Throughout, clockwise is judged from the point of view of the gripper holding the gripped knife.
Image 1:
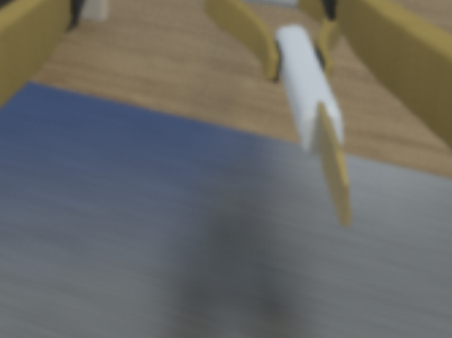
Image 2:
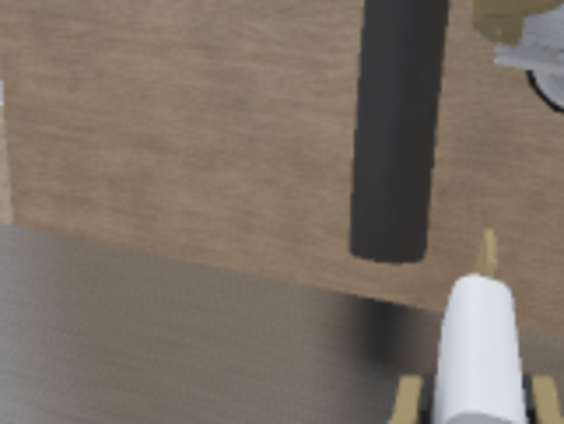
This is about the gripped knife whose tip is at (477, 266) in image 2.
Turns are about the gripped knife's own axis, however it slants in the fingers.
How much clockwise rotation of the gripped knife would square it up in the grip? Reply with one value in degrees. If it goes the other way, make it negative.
-16
